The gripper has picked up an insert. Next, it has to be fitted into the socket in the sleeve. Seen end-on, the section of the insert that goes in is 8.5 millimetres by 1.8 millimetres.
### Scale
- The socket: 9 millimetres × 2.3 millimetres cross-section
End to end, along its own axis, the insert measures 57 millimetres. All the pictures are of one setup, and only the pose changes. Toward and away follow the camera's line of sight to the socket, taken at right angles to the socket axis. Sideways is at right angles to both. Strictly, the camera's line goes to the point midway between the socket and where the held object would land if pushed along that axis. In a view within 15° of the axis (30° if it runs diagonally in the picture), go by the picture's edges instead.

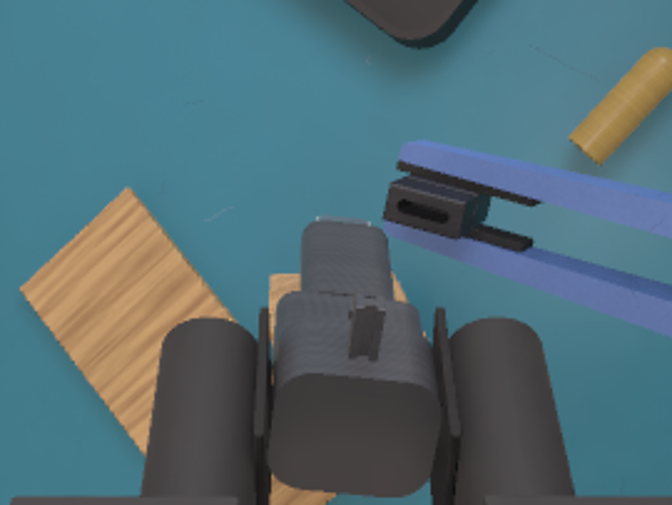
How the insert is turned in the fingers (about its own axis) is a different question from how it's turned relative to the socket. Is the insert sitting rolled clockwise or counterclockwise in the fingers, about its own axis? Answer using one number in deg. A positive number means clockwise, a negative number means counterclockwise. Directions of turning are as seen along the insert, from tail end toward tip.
+6.8
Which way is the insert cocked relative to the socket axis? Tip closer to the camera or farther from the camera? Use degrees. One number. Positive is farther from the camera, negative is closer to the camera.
+9.5
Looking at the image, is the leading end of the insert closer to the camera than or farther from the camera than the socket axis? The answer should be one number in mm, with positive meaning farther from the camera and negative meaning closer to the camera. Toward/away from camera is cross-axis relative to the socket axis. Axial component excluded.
+8.7
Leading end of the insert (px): [342, 221]

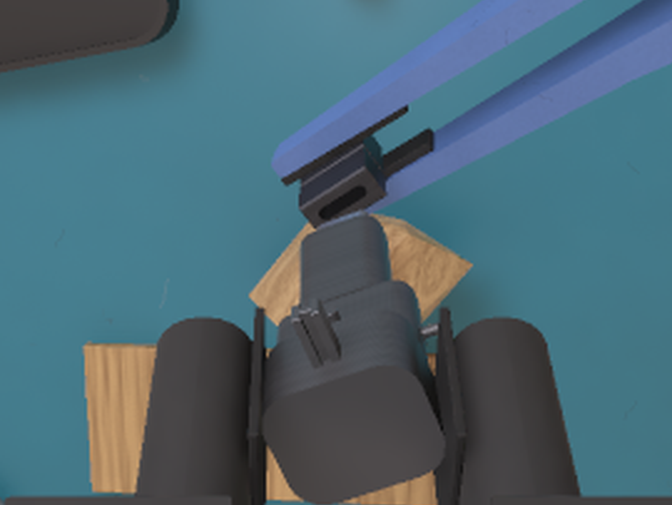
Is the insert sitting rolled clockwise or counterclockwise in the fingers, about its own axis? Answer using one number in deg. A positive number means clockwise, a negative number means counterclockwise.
-22.0
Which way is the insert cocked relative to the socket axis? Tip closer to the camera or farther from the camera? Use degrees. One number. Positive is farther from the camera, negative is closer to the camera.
-2.3
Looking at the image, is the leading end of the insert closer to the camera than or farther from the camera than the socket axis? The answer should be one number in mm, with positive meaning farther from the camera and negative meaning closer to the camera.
0.0
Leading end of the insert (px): [342, 221]

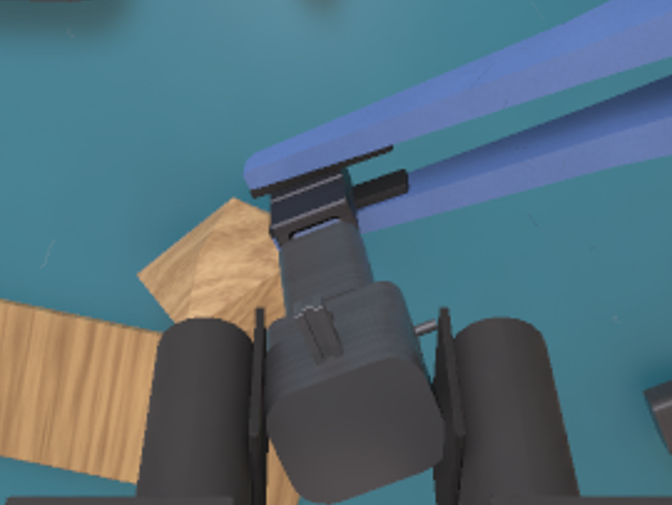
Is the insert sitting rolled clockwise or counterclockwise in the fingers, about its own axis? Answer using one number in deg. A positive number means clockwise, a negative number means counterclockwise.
-21.1
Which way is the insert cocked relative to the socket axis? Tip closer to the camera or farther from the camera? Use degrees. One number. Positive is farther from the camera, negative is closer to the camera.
+1.0
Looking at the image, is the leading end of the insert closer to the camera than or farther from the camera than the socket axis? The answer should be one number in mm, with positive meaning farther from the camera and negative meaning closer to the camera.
-1.8
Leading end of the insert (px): [317, 231]

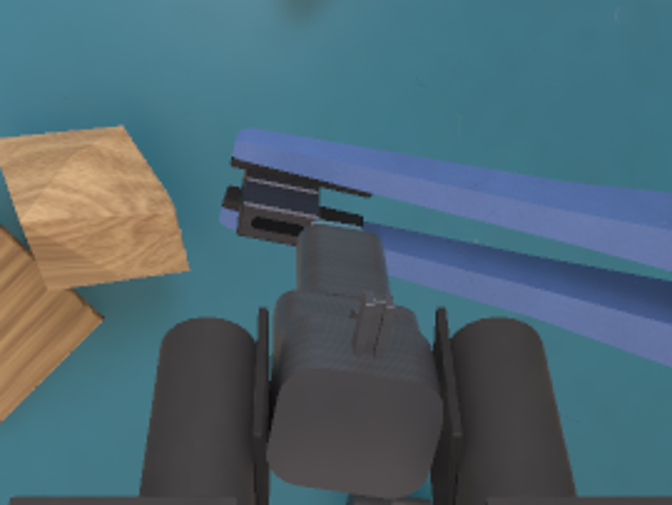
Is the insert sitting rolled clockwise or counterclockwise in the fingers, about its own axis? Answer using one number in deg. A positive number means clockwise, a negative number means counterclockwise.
+10.6
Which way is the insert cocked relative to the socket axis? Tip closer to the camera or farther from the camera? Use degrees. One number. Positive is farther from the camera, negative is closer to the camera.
+1.0
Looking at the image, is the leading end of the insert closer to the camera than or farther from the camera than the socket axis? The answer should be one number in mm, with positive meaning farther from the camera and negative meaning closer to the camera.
-5.4
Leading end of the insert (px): [337, 227]

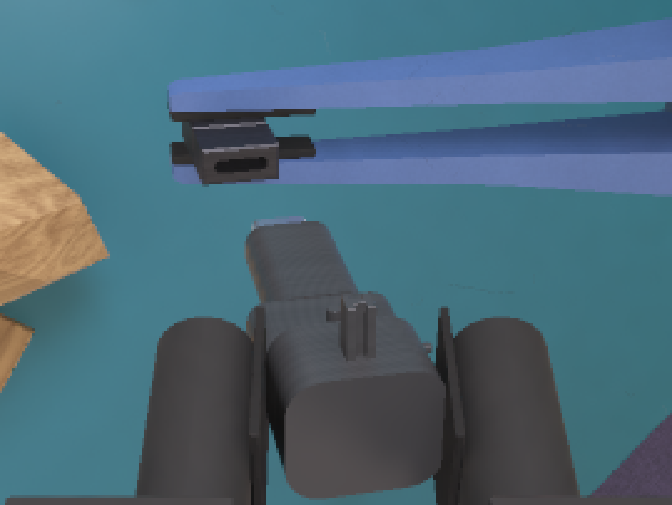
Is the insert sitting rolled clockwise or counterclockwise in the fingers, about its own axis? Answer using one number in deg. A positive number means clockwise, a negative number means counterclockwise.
+0.1
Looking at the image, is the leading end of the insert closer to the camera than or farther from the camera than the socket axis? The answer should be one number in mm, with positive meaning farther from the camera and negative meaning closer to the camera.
+3.9
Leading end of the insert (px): [278, 222]

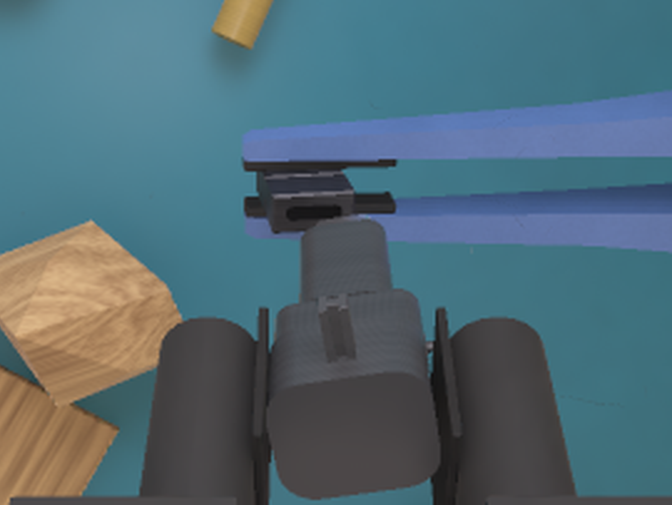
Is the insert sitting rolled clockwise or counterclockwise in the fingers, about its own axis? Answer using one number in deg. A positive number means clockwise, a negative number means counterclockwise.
-9.6
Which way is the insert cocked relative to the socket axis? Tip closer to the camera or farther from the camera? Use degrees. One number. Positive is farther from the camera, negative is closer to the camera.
-2.4
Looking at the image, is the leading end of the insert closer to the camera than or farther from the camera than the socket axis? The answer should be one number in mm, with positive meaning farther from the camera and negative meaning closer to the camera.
+3.2
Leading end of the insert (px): [342, 221]

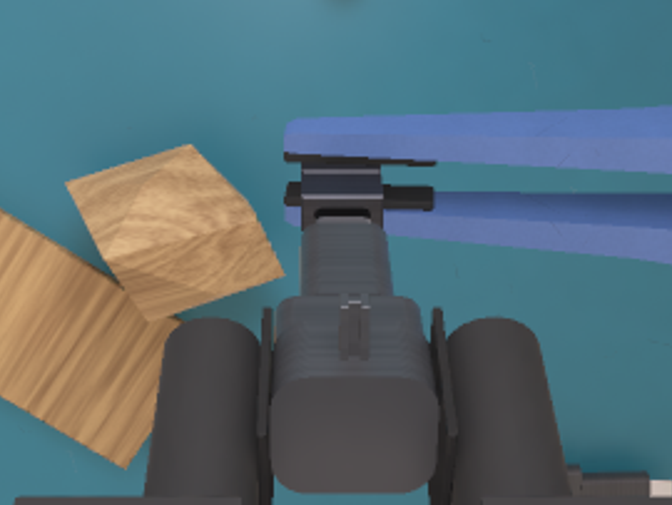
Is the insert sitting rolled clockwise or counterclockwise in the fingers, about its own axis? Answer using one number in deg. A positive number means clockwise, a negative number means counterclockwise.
0.0
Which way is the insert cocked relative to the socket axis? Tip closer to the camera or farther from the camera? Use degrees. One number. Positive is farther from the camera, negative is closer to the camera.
0.0
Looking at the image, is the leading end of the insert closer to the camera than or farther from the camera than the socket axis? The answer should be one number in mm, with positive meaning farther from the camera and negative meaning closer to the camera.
0.0
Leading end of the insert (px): [342, 221]

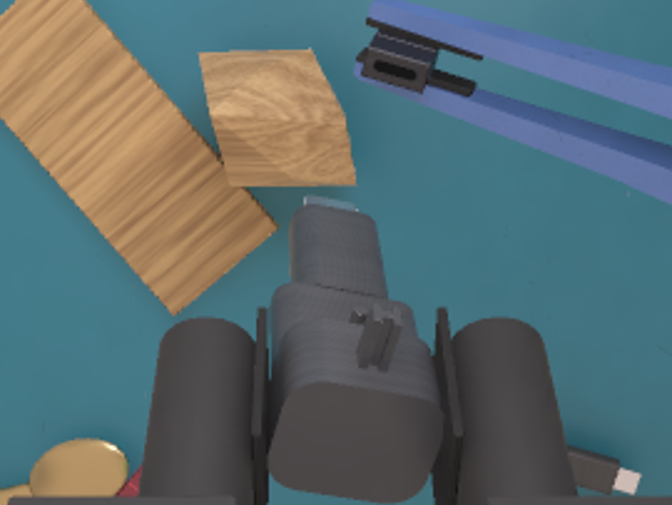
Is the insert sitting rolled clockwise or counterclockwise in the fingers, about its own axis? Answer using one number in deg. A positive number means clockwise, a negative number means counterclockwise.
+13.9
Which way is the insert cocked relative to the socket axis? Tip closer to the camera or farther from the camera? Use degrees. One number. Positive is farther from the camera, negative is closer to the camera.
0.0
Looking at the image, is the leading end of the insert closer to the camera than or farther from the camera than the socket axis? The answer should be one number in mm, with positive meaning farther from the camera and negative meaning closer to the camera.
+3.2
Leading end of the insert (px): [329, 203]
